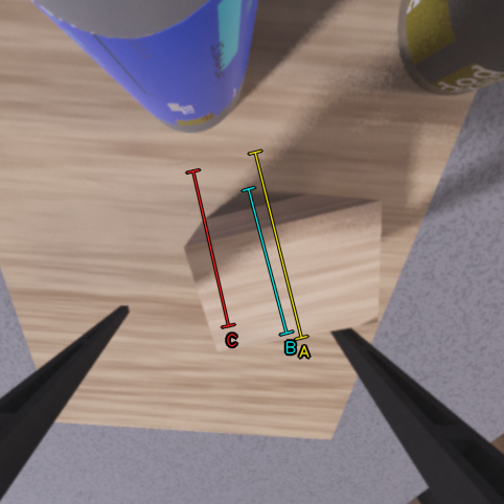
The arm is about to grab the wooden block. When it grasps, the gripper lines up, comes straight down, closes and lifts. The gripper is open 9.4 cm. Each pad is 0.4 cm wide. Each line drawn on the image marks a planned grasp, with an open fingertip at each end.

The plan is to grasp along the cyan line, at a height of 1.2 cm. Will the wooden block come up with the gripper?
Yes
